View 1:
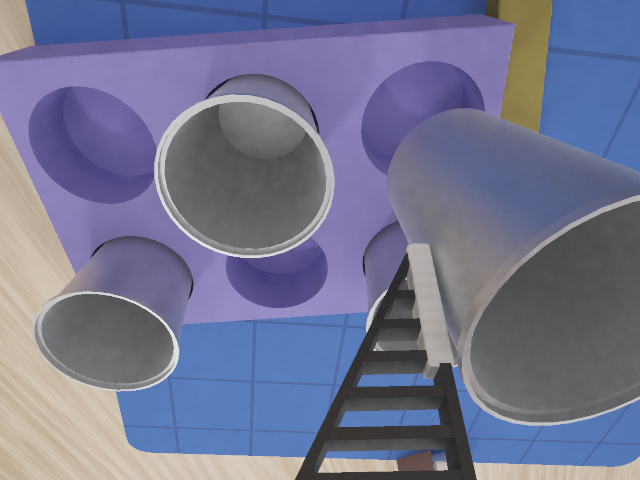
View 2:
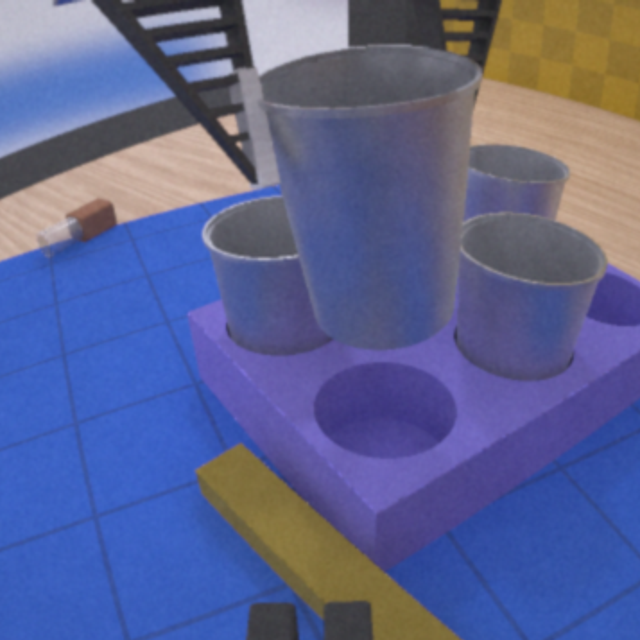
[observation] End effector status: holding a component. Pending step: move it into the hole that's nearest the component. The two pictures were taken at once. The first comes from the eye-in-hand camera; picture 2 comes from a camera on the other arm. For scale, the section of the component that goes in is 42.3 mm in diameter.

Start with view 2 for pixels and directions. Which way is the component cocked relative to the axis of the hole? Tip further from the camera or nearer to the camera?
Further
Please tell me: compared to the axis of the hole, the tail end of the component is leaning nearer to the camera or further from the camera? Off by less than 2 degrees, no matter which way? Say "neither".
Nearer
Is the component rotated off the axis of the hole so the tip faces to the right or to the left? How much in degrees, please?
Right, 5 degrees
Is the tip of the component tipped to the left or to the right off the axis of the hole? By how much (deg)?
Right, 5 degrees
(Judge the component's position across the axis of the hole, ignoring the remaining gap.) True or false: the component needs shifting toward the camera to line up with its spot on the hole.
True
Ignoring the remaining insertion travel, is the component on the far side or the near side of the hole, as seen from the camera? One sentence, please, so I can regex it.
It is on the far side.
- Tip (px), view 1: (450, 174)
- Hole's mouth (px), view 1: (422, 126)
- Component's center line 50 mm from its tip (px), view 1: (540, 261)
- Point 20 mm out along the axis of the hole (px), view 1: (435, 144)
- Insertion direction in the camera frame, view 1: [-0.03, -0.54, 0.84]
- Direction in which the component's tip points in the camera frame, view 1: [-0.15, -0.52, 0.84]
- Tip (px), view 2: (384, 304)
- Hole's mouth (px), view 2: (385, 406)
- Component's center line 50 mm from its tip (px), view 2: (371, 151)
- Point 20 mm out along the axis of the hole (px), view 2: (387, 359)
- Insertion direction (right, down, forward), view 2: [0.02, 0.71, 0.70]
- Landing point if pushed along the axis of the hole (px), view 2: (380, 401)
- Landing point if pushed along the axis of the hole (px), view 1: (422, 133)
